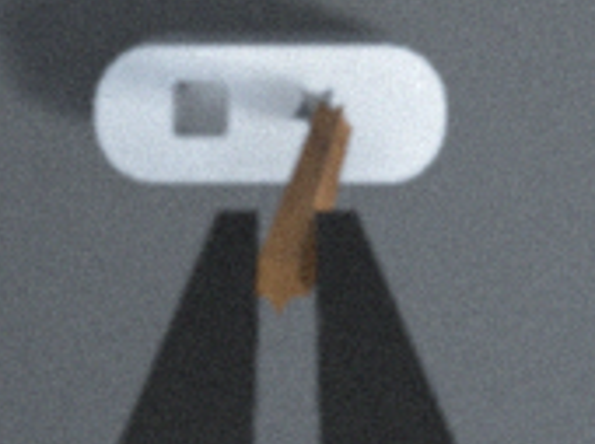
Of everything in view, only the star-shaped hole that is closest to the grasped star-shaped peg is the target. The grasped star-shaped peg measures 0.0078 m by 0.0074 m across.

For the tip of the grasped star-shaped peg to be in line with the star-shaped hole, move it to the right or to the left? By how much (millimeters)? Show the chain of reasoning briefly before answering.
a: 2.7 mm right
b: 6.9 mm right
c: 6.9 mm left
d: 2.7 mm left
Leading end at (331, 119), star-shaped hole at (315, 109)
Gap along the axis ≈ 9.9 mm
Pushed straight in, it lands at (330, 112)
Its miss has a component of 14.7 px to the right
Scale that way ≈ 5.48 px/mm
Offset = 14.7 / 5.48 = 2.7 mm
Answer: d
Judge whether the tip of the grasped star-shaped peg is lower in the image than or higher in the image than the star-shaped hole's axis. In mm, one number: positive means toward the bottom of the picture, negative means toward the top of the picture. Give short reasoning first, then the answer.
Leading end at (331, 119), star-shaped hole at (315, 109)
Gap along the axis ≈ 9.9 mm
Pushed straight in, it lands at (330, 112)
Its miss has a component of 3.0 px toward the bottom of the picture
Scale that way ≈ 5.43 px/mm
Offset = 3.0 / 5.43 = 0.6 mm
Answer: 0.6
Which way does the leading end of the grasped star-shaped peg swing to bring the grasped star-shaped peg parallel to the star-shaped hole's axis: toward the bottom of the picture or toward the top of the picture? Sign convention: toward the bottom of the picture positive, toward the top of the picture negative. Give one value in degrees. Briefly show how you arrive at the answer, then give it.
Leading end at (331, 119)
50 mm back along its center line: (304, 205)
If it were straight, that would be at (339, 165)
The difference has a component of 40.7 px toward the bottom of the picture
At about 6.98 px/mm, that's 40.7 / 6.98 = 5.8 mm
Its back end leans asin(5.8 / 50) = 7° that way, so its leading end points toward the top of the picture
Answer: 7
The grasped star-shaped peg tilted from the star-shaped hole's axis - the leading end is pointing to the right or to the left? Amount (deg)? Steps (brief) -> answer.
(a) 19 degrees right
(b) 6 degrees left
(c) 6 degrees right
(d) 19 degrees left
Leading end at (331, 119)
50 mm back along its center line: (304, 205)
If it were straight, that would be at (339, 165)
The difference has a component of 35.0 px to the left
At about 7.09 px/mm, that's 35.0 / 7.09 = 4.9 mm
Its back end leans asin(4.9 / 50) = 6° that way, so its leading end points to the right
Answer: c
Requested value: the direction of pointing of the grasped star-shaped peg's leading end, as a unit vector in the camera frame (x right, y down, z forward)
[0.11, -0.28, 0.95]
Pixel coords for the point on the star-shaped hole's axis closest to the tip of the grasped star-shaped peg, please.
(316, 116)
